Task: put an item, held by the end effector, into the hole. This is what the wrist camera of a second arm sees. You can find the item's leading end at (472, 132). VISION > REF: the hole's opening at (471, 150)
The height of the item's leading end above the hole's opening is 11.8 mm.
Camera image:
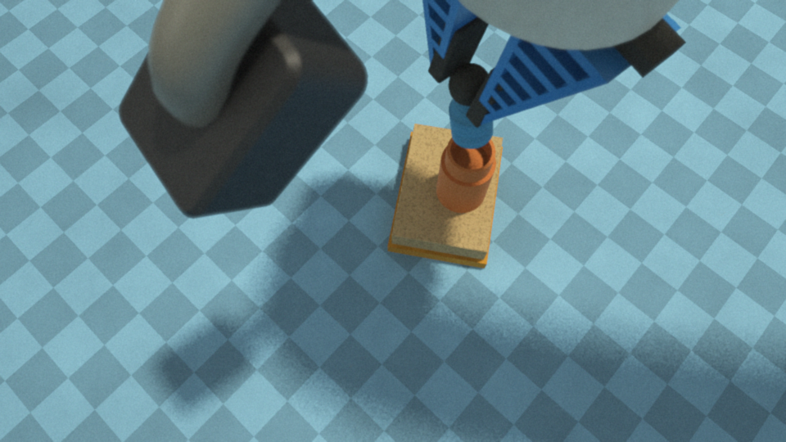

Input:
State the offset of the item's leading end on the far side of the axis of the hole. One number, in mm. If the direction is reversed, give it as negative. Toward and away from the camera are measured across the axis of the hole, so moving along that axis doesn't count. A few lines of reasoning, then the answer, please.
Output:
Lower end at (472, 132), hole at (471, 150)
Gap along the axis ≈ 11.8 mm
Pushed straight in, it lands at (468, 145)
Its miss has a component of 4.5 px away from the camera
Scale that way ≈ 1.91 px/mm
Offset = 4.5 / 1.91 = 2.4 mm
So: 2.4
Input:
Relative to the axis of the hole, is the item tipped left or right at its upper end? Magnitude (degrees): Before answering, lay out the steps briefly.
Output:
Lower end at (472, 132)
30 mm back along its center line: (469, 87)
If it were straight, that would be at (482, 92)
The difference has a component of 13.3 px left
At about 2.57 px/mm, that's 13.3 / 2.57 = 5.2 mm
Its upper end leans asin(5.2 / 30) = 10° that way, so its lower end points right
So: Left, 10°
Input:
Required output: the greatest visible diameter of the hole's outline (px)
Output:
42 px
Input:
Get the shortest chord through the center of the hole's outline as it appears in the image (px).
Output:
36 px
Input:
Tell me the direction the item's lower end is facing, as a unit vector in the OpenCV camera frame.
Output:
[0.16, 0.43, 0.89]
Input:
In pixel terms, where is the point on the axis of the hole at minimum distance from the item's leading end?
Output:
(474, 137)
